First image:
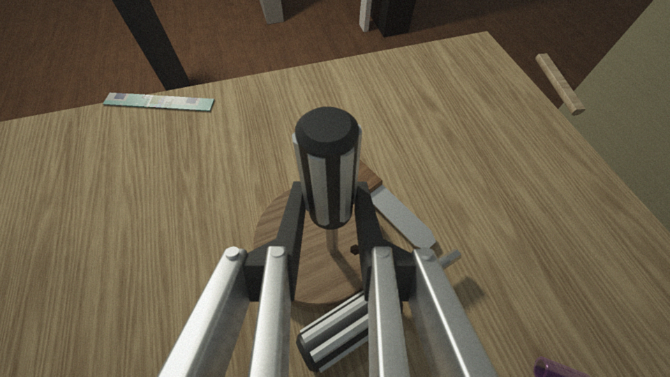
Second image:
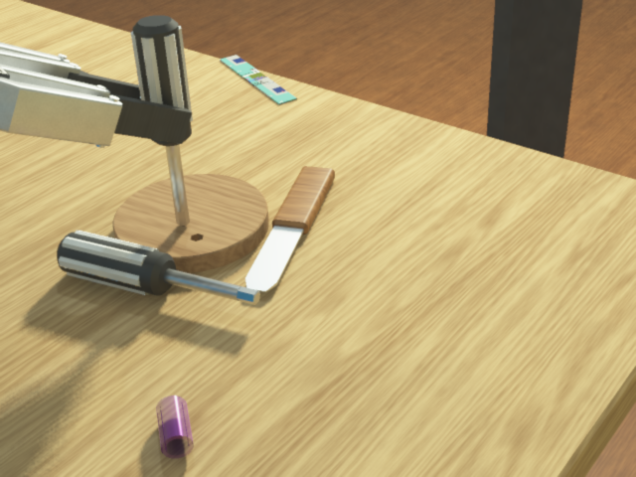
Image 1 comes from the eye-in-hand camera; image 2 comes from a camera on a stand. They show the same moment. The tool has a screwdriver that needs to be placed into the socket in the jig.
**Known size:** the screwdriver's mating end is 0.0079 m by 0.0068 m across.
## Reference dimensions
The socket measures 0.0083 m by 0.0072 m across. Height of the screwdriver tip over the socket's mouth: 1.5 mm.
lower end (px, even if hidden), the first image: x=332, y=249
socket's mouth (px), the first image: x=355, y=249
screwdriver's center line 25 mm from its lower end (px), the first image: x=331, y=234
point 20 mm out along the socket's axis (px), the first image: x=357, y=239
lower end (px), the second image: x=183, y=223
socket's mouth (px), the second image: x=196, y=237
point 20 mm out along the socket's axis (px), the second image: x=192, y=208
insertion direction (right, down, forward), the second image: [0.05, 0.82, 0.57]
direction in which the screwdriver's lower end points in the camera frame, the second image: [0.04, 0.84, 0.54]
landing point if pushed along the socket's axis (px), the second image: x=183, y=225
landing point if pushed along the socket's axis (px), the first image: x=332, y=249
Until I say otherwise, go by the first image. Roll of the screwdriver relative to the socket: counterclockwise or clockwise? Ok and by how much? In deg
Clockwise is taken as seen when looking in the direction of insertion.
21° clockwise
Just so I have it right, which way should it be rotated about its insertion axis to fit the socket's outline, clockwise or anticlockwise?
Anticlockwise
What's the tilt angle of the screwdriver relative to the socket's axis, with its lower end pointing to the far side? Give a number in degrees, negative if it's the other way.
-2
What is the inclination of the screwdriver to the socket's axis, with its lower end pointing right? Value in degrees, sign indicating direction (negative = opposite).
1
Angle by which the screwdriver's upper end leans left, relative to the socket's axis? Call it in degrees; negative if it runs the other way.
1
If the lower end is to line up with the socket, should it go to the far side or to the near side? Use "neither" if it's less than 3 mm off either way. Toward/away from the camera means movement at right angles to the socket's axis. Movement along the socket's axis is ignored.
neither
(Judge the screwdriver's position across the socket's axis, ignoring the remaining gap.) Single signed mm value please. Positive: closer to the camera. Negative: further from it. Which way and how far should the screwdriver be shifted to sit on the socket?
-2.0
